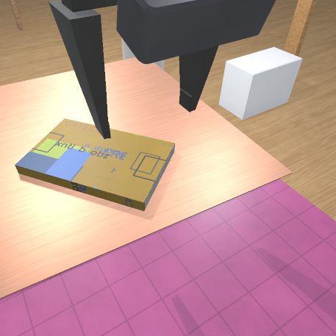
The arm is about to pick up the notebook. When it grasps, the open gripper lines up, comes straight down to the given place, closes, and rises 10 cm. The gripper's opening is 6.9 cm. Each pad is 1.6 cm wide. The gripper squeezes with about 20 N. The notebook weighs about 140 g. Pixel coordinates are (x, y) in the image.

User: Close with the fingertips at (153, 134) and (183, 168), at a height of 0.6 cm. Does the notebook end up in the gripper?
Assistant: No.
